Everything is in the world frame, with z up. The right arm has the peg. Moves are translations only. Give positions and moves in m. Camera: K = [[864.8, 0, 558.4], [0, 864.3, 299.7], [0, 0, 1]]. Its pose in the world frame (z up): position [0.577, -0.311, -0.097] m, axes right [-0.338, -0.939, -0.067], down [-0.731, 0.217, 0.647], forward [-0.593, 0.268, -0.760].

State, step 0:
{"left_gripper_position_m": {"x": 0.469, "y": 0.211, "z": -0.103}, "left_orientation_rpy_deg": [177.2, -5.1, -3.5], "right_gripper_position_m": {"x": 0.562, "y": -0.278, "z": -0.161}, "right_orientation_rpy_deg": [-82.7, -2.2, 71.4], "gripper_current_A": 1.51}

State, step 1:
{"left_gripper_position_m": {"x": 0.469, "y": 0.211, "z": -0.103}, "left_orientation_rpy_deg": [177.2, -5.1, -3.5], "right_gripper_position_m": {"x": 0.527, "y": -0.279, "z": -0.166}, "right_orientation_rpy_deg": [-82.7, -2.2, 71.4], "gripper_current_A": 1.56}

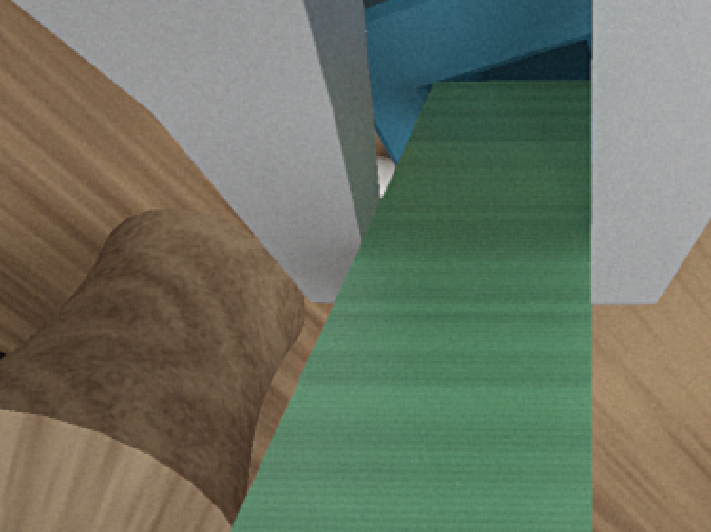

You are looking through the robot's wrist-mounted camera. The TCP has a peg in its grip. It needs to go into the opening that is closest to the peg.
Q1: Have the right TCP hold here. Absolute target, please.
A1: {"x": 0.527, "y": -0.279, "z": -0.166}
